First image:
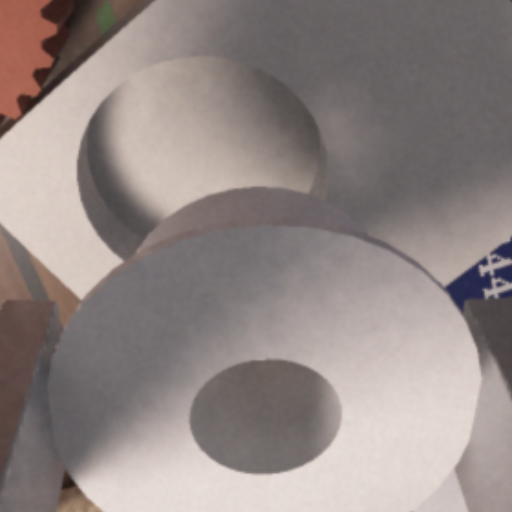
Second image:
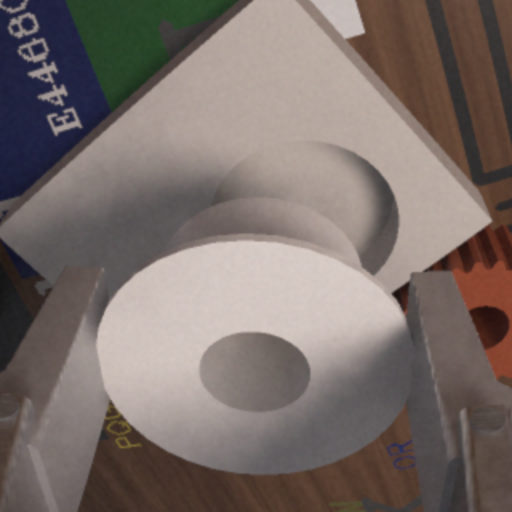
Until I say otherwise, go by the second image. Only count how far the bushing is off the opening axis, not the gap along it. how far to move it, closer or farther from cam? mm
farther, 6.2 mm
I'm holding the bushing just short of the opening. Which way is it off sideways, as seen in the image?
Left.
